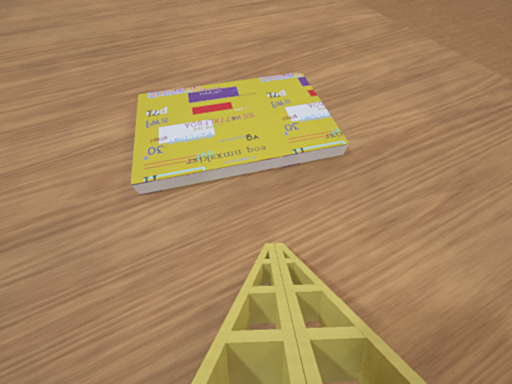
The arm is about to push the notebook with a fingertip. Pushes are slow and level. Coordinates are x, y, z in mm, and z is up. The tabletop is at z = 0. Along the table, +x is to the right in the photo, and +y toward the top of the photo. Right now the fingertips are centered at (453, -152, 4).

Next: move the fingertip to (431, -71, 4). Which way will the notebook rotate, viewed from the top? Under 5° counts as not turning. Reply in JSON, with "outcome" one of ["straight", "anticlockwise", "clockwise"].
{"outcome": "straight"}

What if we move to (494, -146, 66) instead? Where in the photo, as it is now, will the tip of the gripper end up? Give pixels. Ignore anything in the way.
(444, 161)

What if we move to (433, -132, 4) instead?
(235, 214)
